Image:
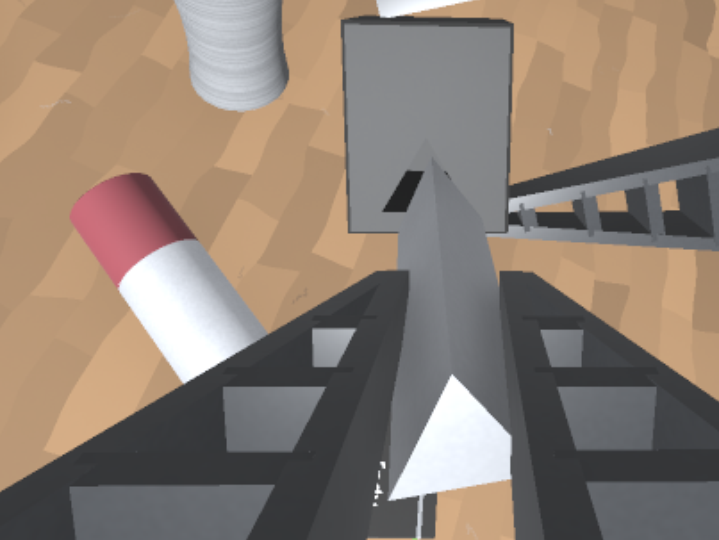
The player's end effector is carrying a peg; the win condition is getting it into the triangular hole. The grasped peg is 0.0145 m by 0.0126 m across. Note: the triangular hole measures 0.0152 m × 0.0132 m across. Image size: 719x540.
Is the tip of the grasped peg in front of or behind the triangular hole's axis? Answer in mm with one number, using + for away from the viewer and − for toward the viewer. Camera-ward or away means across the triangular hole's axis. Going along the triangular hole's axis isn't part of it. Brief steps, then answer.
Tip at (437, 201), triangular hole at (426, 187)
Gap along the axis ≈ 1.0 mm
Pushed straight in, it lands at (437, 200)
Its miss has a component of 11.2 px away from the viewer
Scale that way ≈ 5.56 px/mm
Offset = 11.2 / 5.56 = 2.0 mm
Final answer: 2.0
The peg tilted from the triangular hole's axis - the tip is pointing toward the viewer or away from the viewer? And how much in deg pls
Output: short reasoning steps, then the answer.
If it were straight, the peg would be seen about 18° from end-on
It's seen about 23° from end-on
Its rear end leans 23 - 18 = 5° away from the viewer, so its tip points toward the viewer
Final answer: 5 deg toward
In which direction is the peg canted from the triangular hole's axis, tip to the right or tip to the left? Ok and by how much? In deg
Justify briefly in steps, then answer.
Tip at (437, 201)
50 mm back along its center line: (457, 401)
If it were straight, that would be at (423, 361)
The difference has a component of 39.0 px to the right
At about 10.3 px/mm, that's 39.0 / 10.3 = 3.8 mm
Its rear end leans asin(3.8 / 50) = 4° that way, so its tip points to the left
Final answer: 4 deg left
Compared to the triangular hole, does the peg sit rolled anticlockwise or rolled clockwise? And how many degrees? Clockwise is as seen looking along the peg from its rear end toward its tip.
7 deg anticlockwise
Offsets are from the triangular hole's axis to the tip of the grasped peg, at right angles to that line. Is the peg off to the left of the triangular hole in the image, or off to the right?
It's off to the right.
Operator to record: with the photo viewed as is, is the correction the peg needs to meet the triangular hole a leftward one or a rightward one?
Leftward
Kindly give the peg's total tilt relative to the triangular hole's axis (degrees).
7
